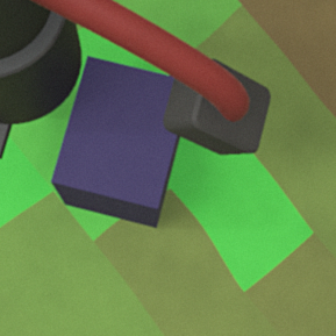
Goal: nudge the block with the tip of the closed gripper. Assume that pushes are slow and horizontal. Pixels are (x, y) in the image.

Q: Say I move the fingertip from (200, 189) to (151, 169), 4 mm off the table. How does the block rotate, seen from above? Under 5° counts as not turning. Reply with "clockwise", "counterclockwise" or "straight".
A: straight
